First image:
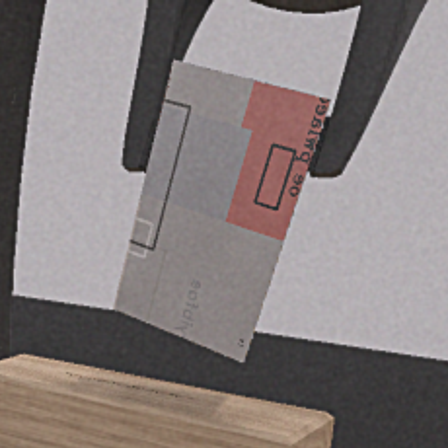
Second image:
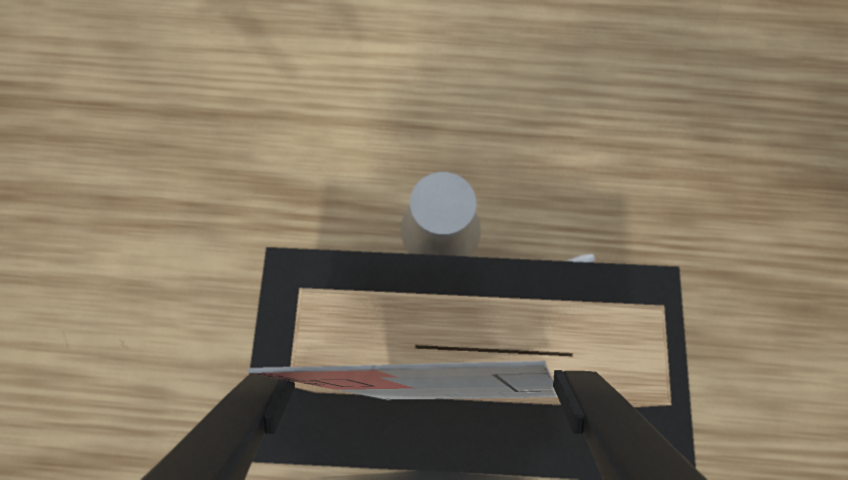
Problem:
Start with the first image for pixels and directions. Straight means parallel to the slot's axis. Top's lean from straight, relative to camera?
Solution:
7.8° toward the camera.
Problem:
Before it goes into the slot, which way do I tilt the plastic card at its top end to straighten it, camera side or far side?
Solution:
Far side
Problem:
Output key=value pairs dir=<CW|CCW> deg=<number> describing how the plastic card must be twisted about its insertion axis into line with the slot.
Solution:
dir=CW deg=2.8
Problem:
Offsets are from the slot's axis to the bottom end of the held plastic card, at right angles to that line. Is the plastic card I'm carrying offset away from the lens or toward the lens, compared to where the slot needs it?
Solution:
It's offset away from the lens.
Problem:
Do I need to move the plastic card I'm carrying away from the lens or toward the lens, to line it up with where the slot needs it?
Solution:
I need to move it toward the lens.
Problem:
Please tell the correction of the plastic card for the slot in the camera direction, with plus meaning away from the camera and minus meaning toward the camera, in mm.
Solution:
-9.5 mm
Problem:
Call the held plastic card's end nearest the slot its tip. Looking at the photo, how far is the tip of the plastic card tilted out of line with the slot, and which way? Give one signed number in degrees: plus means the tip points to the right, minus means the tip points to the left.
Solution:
-11.5°
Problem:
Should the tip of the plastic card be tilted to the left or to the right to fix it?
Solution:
The tip should be tilted to the right.
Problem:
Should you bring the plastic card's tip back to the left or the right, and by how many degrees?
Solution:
The right, 11.5°
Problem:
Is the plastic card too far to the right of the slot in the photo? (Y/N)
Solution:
Y
